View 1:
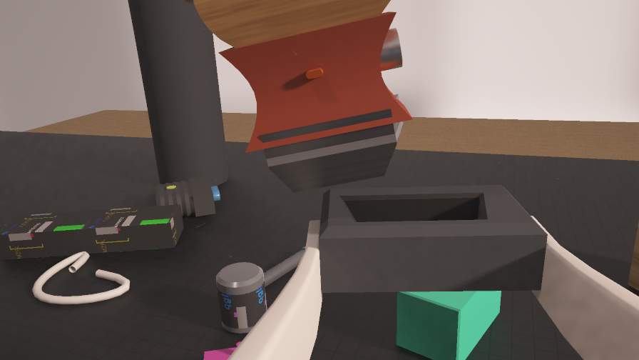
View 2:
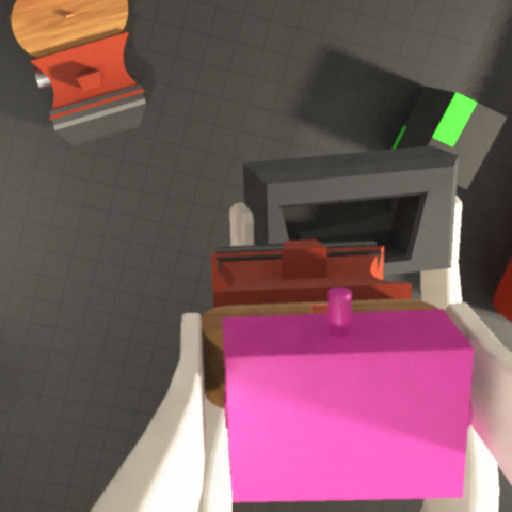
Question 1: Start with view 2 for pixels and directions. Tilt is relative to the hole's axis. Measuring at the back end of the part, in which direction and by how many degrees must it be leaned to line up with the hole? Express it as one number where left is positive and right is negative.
-10°

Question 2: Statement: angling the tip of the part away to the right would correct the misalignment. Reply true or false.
false

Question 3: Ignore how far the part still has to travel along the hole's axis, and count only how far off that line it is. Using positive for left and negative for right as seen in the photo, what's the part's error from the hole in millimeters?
+18.1 mm

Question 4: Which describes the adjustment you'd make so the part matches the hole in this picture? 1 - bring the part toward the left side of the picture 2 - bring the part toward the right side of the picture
2

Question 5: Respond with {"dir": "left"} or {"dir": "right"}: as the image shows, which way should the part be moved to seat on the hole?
{"dir": "right"}

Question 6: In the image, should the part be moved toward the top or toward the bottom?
Top

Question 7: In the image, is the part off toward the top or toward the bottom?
Bottom

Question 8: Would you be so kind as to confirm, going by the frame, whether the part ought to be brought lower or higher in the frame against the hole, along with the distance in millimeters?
Higher, 4.4 mm
